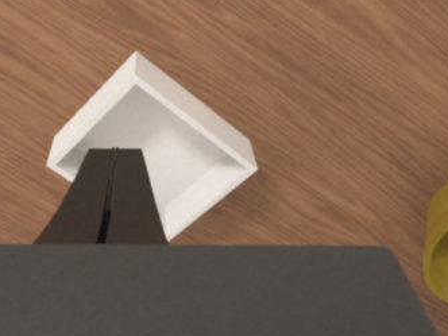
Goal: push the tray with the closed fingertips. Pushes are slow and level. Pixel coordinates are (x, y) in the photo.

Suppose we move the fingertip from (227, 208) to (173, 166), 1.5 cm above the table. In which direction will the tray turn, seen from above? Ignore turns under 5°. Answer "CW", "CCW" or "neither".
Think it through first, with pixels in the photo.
In the photo, it goes mostly left.
The center of mass is at (151, 147).
The push's line passes through the center of mass.
Pushing left, through the center of mass, slides it with almost no turn.
Answer: neither
